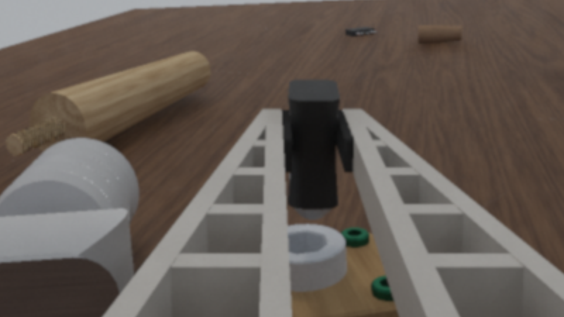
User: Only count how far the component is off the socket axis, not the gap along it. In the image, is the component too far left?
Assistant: No
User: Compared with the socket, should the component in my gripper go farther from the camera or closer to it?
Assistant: It should go farther from the camera.
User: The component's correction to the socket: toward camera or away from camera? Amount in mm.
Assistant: Away from camera, 4 mm.
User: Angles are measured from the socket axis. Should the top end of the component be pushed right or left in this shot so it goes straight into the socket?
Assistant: Left.
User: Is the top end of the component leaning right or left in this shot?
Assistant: Right.
